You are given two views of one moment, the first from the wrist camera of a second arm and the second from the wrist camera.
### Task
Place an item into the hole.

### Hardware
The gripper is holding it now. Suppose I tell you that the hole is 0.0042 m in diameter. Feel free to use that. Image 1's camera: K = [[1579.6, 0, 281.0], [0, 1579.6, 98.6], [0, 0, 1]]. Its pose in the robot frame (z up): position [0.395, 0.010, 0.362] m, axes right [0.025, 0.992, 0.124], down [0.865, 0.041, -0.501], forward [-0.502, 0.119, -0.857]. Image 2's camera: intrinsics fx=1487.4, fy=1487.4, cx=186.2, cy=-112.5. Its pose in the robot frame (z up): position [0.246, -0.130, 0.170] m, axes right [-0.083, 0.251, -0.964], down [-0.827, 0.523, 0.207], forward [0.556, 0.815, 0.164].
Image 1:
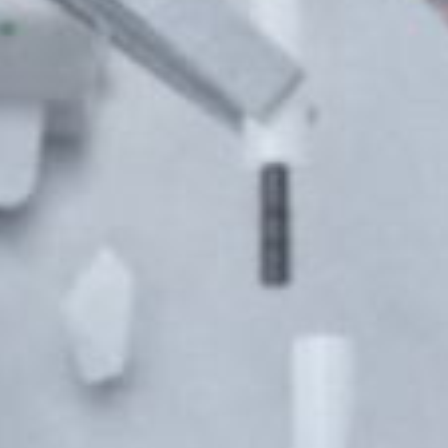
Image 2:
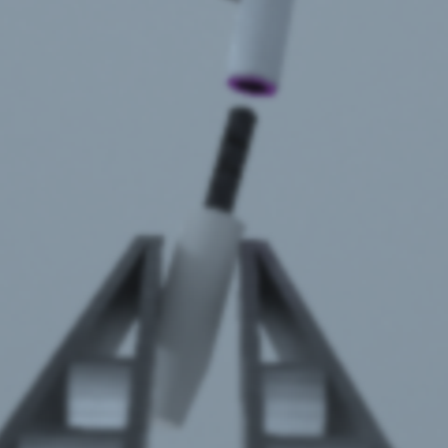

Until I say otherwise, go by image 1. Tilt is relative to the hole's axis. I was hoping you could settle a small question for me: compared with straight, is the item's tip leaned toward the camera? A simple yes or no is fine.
No
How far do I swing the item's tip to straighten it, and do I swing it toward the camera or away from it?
4°, toward the camera
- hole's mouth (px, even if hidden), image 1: [324, 335]
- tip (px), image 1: [275, 287]
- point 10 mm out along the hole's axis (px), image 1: [325, 247]
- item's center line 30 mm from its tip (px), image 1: [274, 27]
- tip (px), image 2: [244, 110]
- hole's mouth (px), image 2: [252, 86]
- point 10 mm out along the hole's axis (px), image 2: [238, 161]
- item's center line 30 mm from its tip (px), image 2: [178, 355]
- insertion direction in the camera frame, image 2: [0.19, -0.86, 0.48]
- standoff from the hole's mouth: 5.4 mm
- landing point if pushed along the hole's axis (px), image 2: [252, 68]
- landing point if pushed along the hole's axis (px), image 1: [274, 335]
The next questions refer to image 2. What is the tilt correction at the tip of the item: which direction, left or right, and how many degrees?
Left, 4°
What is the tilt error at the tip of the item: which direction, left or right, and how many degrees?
Right, 4°
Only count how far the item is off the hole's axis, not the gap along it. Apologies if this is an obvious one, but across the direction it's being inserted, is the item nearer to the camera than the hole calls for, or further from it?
nearer
